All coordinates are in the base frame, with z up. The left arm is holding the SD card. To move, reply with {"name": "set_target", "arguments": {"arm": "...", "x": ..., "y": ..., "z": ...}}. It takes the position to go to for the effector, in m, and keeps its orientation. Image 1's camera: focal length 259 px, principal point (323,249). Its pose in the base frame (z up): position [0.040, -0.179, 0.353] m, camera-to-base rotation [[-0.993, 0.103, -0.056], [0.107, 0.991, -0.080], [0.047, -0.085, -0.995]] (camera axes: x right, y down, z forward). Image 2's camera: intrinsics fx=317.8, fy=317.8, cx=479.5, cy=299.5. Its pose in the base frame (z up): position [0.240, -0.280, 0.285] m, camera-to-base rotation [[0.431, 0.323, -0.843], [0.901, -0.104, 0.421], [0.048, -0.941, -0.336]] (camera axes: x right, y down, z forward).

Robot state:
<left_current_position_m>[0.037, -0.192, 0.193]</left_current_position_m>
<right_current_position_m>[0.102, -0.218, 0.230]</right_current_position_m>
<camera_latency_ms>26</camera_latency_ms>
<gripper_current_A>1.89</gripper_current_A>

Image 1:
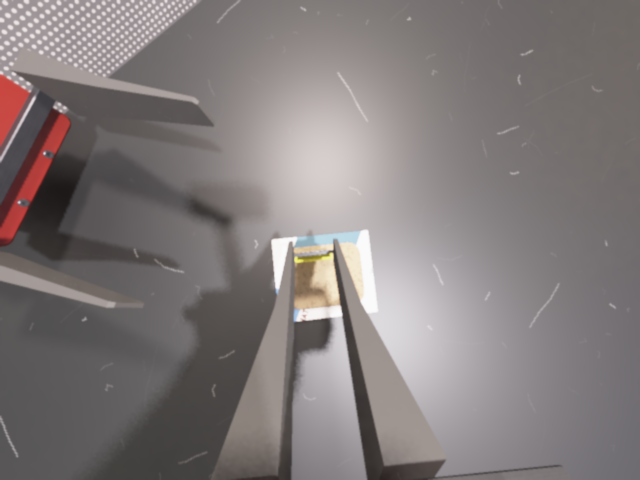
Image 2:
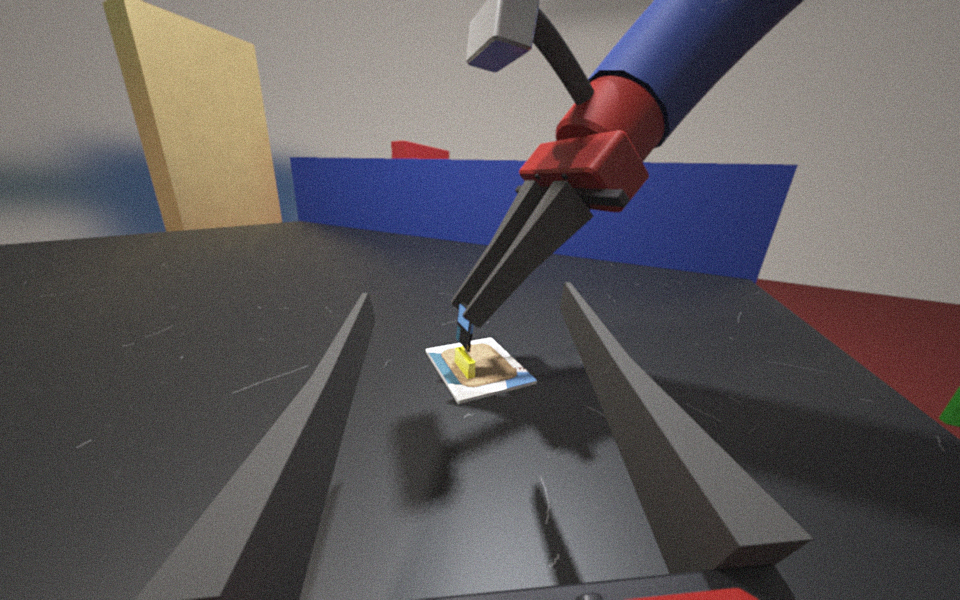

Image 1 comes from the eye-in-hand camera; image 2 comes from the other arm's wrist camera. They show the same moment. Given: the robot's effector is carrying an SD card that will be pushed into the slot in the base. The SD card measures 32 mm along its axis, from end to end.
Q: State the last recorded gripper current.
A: 1.89 A
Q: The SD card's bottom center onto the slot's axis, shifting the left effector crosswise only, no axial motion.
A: {"name": "set_target", "arguments": {"arm": "left", "x": 0.037, "y": -0.190, "z": 0.193}}
